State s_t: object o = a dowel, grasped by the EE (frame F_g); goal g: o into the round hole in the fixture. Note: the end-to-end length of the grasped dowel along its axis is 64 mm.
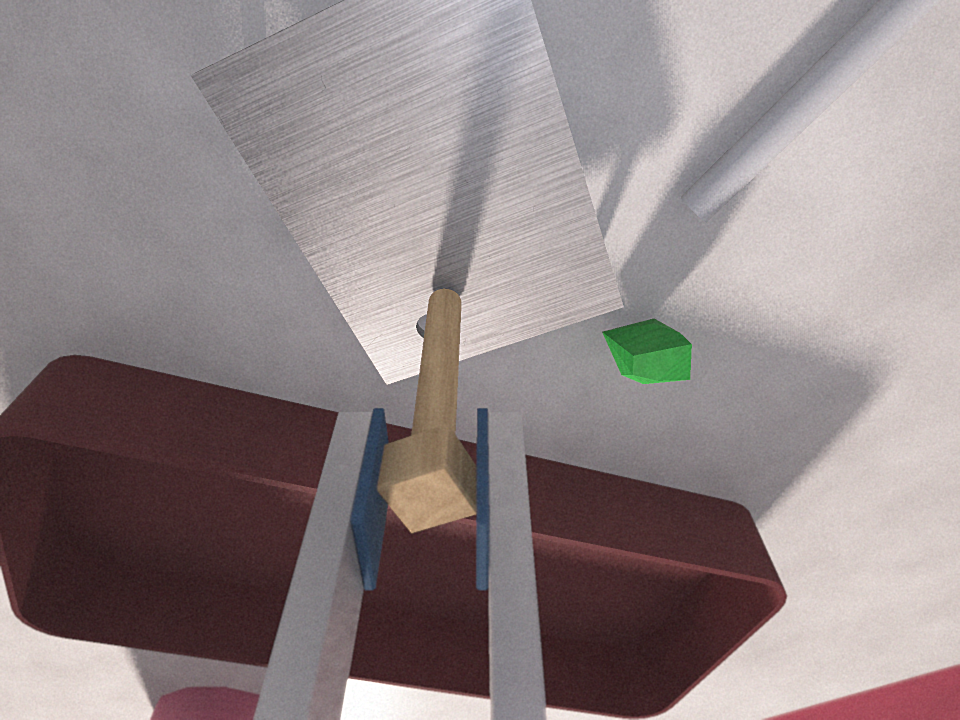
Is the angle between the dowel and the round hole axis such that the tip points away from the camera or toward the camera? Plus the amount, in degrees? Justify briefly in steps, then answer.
Tip at (445, 303)
50 mm back along its center line: (432, 443)
If it were straight, that would be at (434, 443)
The difference has a component of 1.0 px away from the camera
At about 3.85 px/mm, that's 1.0 / 3.85 = 0.3 mm
Its back end leans asin(0.3 / 50) = 0° that way
Answer: 0 deg

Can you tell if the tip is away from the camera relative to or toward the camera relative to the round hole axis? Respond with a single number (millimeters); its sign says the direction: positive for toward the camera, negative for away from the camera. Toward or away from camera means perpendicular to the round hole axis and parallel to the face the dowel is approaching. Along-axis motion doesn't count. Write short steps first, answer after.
Tip at (445, 303), round hole at (432, 327)
Gap along the axis ≈ 1.8 mm
Pushed straight in, it lands at (445, 299)
Its miss has a component of 29.0 px toward the camera
Scale that way ≈ 3.26 px/mm
Offset = 29.0 / 3.26 = 8.9 mm
Answer: 8.9

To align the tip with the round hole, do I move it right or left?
Left

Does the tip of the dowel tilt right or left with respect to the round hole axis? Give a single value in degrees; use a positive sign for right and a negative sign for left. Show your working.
Tip at (445, 303)
50 mm back along its center line: (432, 443)
If it were straight, that would be at (434, 443)
The difference has a component of 1.4 px left
At about 5.37 px/mm, that's 1.4 / 5.37 = 0.3 mm
Its back end leans asin(0.3 / 50) = 0° that way
Answer: 0

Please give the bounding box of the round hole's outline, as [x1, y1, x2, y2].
[416, 313, 448, 340]

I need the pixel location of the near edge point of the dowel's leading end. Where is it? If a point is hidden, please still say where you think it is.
(446, 288)

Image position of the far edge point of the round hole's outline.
(431, 340)

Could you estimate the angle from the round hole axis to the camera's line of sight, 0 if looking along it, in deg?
34 deg

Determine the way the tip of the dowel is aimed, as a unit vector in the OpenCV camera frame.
[0.00, -0.60, 0.80]
